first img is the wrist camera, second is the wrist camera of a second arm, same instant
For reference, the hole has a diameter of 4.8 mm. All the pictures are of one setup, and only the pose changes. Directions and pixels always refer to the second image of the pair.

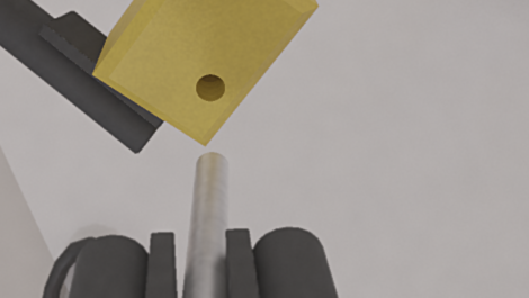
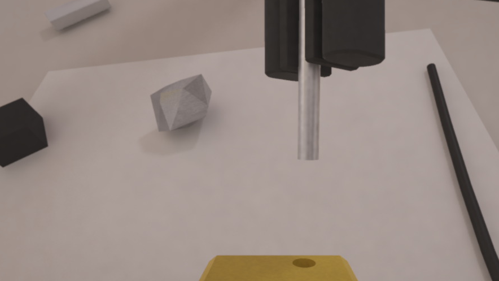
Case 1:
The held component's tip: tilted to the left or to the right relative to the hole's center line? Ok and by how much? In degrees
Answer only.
Left, 1°
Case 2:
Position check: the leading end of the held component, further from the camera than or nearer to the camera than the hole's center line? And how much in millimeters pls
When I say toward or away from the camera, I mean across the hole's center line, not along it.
Further, 1 mm
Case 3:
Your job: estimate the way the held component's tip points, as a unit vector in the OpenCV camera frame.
[-0.01, 1.00, 0.08]
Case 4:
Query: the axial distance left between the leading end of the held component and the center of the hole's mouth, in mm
21 mm

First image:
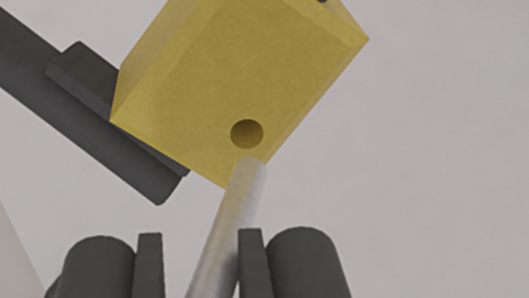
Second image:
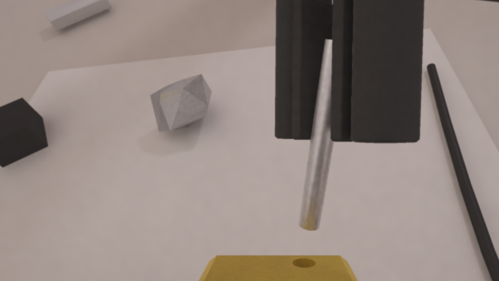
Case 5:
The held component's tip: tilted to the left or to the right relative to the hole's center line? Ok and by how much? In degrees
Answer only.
Left, 8°
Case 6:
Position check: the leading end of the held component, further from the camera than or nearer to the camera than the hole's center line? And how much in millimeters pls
0 mm
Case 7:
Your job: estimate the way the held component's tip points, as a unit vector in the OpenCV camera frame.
[-0.11, 0.95, 0.30]
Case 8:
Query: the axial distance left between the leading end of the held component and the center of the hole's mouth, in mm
8 mm
